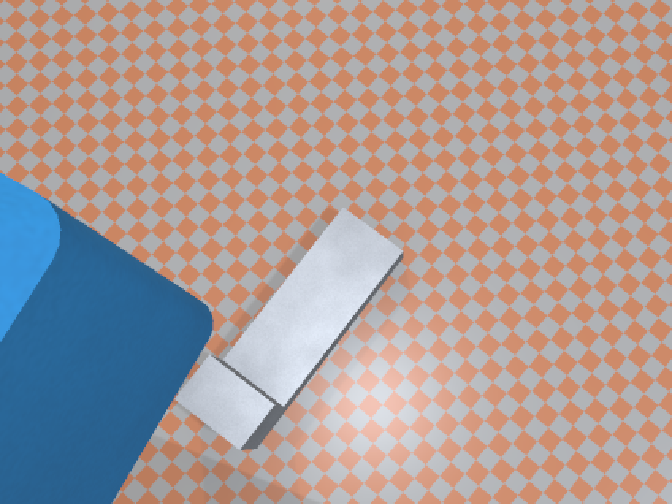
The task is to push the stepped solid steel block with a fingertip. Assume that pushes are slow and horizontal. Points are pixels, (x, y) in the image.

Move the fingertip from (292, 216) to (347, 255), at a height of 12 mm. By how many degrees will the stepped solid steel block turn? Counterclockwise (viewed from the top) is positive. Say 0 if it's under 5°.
-21
